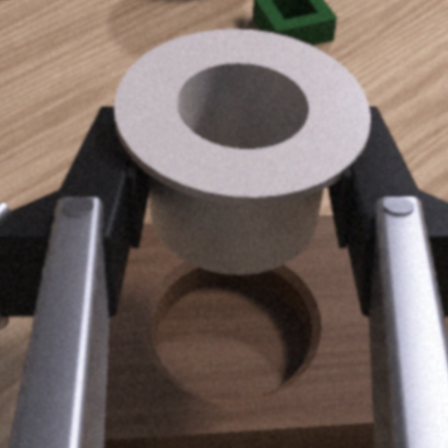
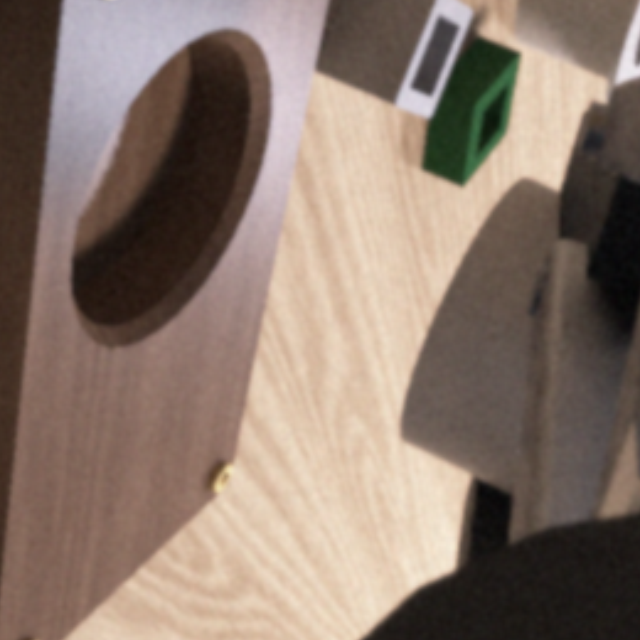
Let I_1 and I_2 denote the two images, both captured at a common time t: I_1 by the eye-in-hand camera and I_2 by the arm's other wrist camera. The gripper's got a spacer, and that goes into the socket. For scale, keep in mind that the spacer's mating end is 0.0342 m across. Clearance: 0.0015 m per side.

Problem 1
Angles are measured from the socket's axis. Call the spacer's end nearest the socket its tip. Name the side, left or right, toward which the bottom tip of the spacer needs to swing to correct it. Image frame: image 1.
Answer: right
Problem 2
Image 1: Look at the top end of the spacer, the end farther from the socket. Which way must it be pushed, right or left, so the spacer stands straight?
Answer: Left
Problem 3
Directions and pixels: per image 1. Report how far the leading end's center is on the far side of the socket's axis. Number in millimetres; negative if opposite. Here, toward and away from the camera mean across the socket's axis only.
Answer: +1.5
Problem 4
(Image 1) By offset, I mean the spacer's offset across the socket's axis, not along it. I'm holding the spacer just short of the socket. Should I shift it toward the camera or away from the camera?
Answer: I should shift it toward the camera.
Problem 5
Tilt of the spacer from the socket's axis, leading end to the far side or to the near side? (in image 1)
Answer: near side
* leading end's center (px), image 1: [234, 207]
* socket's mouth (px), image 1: [232, 320]
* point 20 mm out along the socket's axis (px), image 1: [234, 268]
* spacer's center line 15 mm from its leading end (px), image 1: [239, 153]
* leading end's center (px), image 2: [469, 310]
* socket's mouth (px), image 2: [180, 191]
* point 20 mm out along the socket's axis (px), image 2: [326, 255]
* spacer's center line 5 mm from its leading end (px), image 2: [507, 328]
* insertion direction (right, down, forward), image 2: [-0.91, -0.39, 0.16]
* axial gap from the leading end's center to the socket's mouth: 38.2 mm
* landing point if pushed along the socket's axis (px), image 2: [187, 185]
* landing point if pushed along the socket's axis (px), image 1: [231, 315]
